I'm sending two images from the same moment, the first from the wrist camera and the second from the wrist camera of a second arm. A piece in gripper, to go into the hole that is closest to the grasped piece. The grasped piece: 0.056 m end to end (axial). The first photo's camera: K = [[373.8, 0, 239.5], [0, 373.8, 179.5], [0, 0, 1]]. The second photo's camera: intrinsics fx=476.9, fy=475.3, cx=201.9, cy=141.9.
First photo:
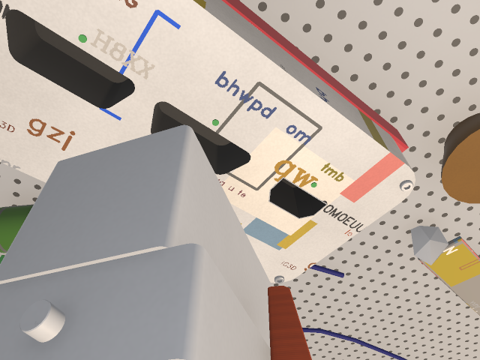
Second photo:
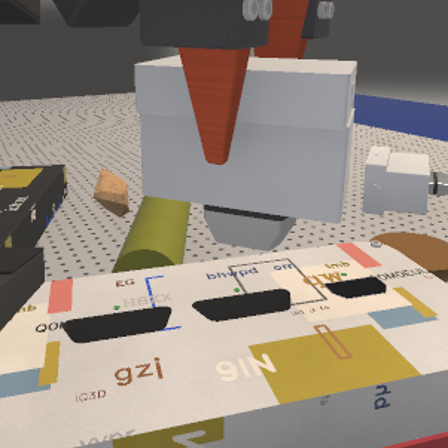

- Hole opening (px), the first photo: [197, 143]
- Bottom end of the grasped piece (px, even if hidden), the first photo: [192, 189]
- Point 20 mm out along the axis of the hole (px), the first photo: [193, 185]
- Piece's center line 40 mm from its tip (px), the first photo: [171, 340]
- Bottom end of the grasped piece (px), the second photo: [244, 242]
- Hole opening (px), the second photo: [245, 304]
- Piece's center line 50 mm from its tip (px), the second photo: [249, 84]
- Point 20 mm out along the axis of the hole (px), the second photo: [245, 248]
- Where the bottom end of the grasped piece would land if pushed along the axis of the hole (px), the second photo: [244, 304]
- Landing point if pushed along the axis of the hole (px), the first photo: [197, 142]
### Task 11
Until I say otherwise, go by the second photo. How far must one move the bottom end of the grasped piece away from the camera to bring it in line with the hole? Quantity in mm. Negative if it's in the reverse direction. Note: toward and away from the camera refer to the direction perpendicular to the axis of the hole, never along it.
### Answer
-0.2
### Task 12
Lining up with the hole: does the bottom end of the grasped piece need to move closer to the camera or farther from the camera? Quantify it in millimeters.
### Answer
Closer, 0.2 mm
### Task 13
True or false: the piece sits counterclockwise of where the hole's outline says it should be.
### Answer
False.
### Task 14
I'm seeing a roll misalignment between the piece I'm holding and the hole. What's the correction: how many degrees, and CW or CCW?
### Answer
34° CCW
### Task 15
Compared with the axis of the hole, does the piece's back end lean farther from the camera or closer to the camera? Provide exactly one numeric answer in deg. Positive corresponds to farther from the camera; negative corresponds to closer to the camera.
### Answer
-3
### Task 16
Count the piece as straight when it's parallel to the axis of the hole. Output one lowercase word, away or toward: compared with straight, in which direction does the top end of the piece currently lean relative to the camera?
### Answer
toward
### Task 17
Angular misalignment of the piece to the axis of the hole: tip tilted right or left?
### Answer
Left
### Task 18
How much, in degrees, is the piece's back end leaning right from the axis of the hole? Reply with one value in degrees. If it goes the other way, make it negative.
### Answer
2
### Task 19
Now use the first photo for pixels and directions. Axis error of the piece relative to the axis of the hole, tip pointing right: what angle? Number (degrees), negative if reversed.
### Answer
1
